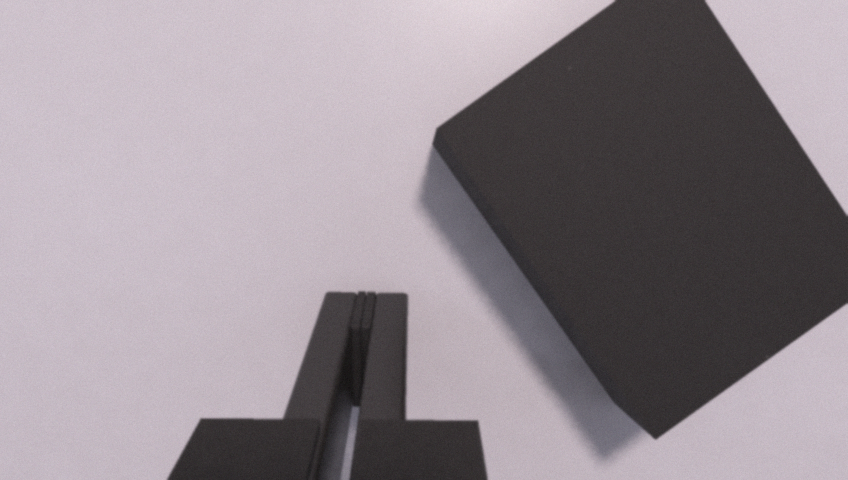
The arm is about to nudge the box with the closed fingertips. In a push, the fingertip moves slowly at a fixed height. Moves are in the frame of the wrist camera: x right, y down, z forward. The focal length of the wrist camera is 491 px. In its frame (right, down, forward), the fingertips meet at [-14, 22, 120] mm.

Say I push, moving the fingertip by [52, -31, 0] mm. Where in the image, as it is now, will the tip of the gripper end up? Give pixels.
[581, 200]

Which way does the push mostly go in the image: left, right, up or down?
right

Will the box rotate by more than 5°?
Yes
